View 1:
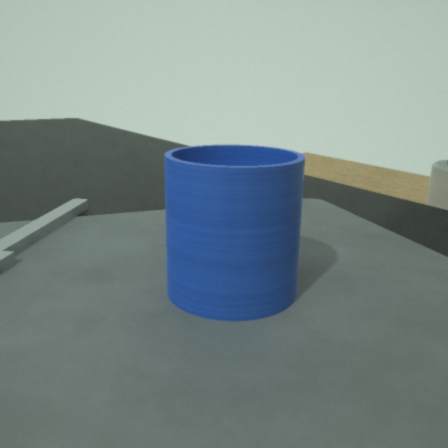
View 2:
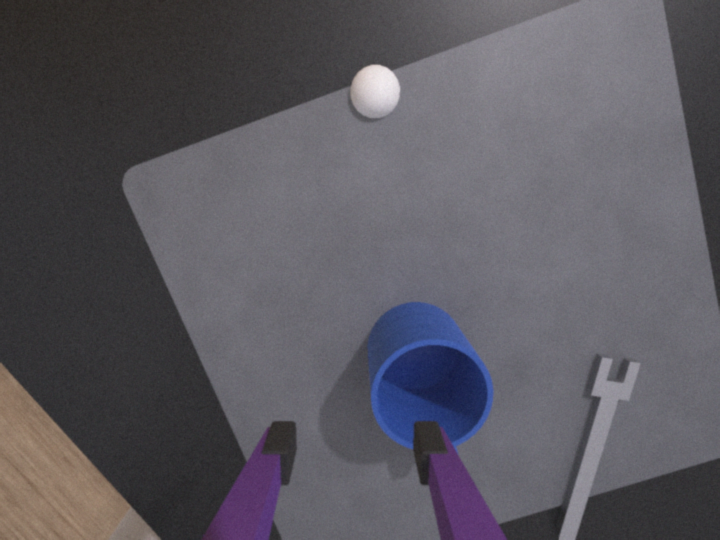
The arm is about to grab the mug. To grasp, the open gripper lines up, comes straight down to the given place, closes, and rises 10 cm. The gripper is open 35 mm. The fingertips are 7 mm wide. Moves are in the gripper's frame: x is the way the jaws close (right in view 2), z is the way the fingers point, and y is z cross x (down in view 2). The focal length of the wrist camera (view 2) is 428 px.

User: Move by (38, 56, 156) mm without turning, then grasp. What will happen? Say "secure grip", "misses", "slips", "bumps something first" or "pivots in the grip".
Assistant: bumps something first

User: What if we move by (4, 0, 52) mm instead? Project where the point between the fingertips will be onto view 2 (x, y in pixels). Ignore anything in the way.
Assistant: (365, 363)

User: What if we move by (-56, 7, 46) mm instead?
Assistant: (218, 386)

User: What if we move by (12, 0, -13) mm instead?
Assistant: (399, 464)

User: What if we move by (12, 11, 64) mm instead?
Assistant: (382, 375)
